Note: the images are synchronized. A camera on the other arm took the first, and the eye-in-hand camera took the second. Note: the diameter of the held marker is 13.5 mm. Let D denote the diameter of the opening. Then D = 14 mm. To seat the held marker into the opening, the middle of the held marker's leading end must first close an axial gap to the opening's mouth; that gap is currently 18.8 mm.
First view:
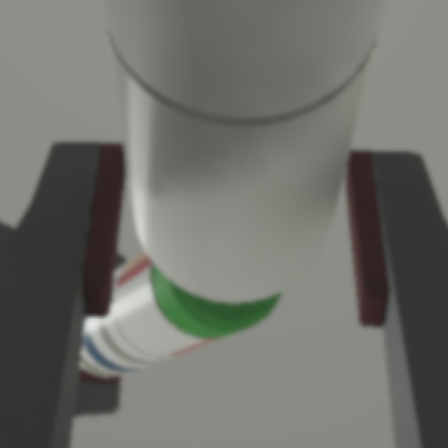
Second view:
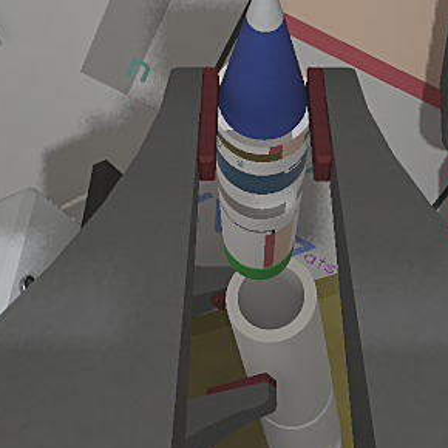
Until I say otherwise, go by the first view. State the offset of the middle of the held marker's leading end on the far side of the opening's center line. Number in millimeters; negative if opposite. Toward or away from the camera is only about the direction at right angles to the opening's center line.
0.0
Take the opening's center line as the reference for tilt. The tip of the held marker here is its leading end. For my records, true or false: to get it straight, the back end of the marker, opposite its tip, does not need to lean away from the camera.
True
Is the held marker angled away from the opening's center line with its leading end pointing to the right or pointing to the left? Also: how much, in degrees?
right, 16°
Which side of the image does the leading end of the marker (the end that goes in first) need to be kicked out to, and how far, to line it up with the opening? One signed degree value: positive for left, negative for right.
16°
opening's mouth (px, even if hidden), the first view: (233, 201)
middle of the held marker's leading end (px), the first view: (229, 264)
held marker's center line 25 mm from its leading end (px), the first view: (172, 296)
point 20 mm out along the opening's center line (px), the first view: (230, 268)
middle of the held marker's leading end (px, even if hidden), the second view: (258, 244)
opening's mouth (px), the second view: (270, 295)
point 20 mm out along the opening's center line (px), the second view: (257, 240)
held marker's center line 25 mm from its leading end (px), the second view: (259, 199)
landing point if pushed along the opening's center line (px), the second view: (270, 296)
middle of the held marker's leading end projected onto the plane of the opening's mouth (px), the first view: (232, 201)
